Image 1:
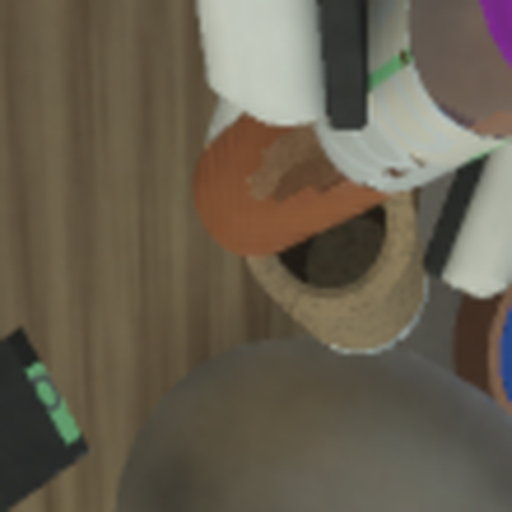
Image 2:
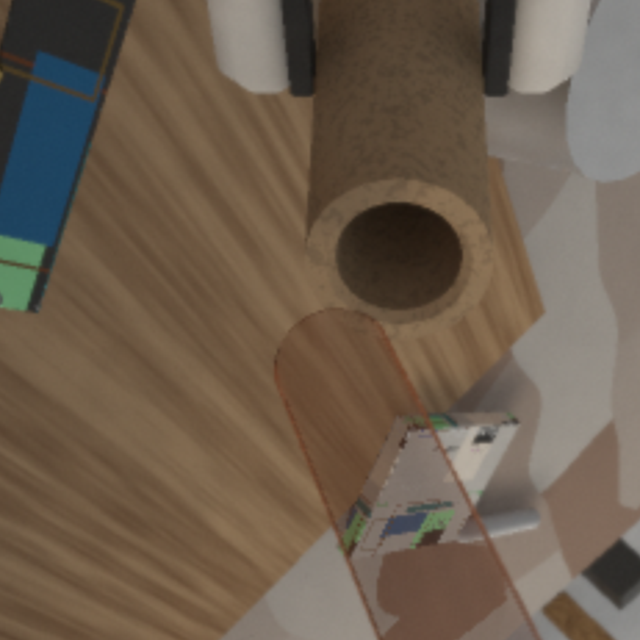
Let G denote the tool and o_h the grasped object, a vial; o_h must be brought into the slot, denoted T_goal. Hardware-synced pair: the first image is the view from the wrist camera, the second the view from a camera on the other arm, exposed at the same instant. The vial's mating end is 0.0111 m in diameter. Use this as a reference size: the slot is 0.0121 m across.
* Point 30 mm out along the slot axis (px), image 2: (398, 522)

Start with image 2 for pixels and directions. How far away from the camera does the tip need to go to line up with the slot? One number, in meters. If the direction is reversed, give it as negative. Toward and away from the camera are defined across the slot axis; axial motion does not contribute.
-0.002

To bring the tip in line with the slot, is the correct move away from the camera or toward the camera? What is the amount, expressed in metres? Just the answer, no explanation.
Toward, 0.002 m
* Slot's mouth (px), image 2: (398, 265)

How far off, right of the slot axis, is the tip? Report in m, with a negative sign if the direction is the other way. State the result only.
-0.006

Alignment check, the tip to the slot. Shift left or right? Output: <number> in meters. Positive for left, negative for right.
-0.006
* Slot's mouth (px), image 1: (326, 221)
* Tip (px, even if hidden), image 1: (248, 194)
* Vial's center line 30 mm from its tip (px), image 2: (437, 595)
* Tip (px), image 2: (329, 357)

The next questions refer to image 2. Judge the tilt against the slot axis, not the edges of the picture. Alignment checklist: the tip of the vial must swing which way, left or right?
right

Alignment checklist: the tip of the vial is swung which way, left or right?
left

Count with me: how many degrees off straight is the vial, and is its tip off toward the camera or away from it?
8 degrees, away from the camera.
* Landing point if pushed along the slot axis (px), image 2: (332, 280)
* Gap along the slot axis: 0.010 m
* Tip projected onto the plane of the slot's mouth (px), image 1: (261, 210)

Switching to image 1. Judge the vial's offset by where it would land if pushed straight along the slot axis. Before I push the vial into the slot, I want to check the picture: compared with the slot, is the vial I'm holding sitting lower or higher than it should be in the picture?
higher

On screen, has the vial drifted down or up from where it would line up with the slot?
Up
